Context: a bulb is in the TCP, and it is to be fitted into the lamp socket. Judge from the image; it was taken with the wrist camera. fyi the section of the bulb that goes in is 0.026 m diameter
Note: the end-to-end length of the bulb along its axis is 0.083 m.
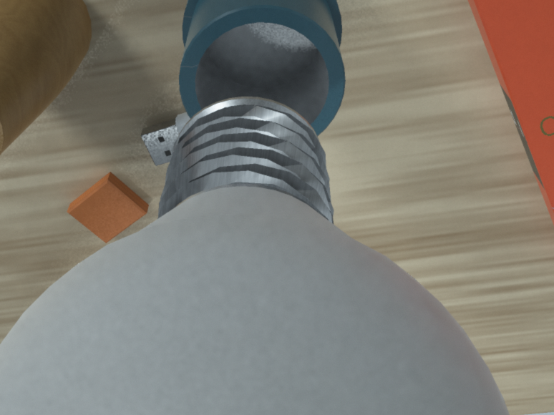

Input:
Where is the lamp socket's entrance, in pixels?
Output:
(261, 86)

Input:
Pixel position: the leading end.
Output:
(247, 161)

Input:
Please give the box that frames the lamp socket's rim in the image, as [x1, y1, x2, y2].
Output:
[195, 22, 328, 143]

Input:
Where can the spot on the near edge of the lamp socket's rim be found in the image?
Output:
(263, 22)

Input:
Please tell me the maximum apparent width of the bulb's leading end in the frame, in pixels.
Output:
141

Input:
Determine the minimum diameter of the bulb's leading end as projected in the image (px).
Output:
118

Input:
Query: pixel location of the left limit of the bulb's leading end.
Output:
(177, 160)

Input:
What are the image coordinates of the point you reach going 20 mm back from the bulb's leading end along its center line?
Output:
(245, 237)

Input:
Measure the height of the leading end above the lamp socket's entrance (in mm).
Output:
25.7

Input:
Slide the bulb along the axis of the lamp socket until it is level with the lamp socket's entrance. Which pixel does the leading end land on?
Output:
(250, 91)

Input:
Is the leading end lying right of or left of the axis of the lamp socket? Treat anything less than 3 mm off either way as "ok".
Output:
ok

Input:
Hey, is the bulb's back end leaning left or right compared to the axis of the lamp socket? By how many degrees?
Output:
0 deg

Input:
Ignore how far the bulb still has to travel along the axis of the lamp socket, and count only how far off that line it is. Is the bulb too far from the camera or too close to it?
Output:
Too far from the camera, by 1.2 mm.

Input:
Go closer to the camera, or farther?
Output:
Closer.
